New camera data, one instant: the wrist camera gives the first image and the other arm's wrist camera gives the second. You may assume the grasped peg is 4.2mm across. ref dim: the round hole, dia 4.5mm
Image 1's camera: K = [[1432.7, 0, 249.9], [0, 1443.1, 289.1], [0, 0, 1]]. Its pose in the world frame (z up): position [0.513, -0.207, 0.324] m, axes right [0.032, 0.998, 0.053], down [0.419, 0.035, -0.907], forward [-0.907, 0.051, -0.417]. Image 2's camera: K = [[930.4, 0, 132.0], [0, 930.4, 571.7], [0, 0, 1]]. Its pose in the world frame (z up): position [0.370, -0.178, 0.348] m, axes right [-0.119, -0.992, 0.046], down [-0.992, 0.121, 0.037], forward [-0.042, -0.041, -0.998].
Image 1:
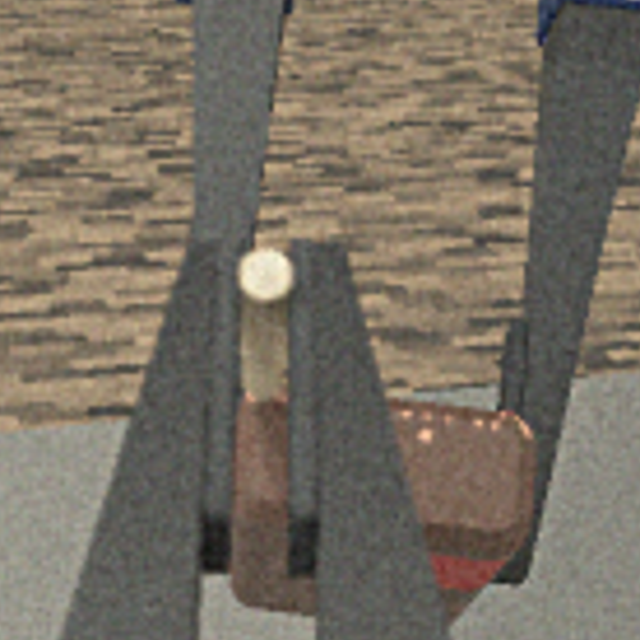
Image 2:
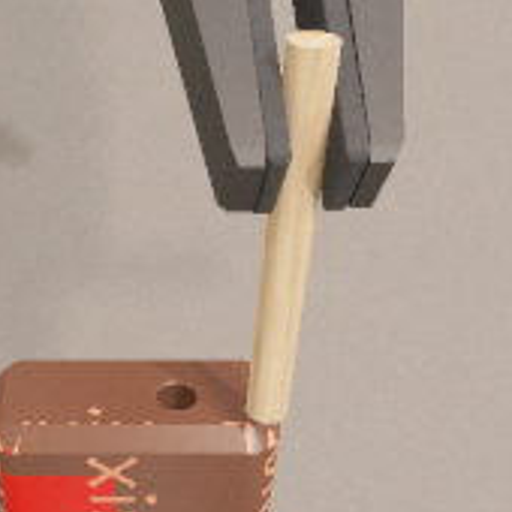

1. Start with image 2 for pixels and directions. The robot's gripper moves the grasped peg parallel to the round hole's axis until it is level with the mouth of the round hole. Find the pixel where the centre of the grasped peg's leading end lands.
(263, 428)

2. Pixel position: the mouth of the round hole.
(176, 395)

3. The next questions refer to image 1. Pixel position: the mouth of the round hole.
(340, 448)

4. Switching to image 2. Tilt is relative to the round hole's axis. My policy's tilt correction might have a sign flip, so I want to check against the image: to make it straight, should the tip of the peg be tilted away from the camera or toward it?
The tip should be tilted away from the camera.

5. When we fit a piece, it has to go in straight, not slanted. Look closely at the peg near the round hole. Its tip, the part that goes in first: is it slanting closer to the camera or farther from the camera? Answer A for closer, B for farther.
A

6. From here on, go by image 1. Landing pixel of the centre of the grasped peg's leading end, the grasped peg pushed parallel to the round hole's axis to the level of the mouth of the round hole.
(262, 387)

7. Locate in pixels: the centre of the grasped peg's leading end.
(262, 380)

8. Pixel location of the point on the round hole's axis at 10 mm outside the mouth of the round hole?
(347, 420)

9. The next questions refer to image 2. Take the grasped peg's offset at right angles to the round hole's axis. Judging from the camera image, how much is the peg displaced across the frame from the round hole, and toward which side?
9.6 mm toward the right

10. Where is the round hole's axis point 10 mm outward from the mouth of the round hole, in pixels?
(180, 316)

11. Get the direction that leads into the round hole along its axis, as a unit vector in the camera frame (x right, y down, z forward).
[0.00, 0.66, 0.76]

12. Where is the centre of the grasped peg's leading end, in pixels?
(266, 411)

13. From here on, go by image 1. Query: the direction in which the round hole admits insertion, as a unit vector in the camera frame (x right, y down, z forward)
[-0.01, 0.38, 0.93]

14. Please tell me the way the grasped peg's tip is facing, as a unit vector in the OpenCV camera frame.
[0.00, 0.31, 0.95]

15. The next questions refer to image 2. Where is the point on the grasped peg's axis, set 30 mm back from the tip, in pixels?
(306, 101)

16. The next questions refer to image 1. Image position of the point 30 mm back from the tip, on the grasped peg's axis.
(265, 291)

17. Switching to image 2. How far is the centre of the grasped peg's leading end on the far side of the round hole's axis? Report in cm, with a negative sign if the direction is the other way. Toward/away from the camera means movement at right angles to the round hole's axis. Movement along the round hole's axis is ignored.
-0.45

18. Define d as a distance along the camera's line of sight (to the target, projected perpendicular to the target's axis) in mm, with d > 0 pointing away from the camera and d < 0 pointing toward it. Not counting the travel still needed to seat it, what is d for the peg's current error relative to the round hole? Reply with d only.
-4.5
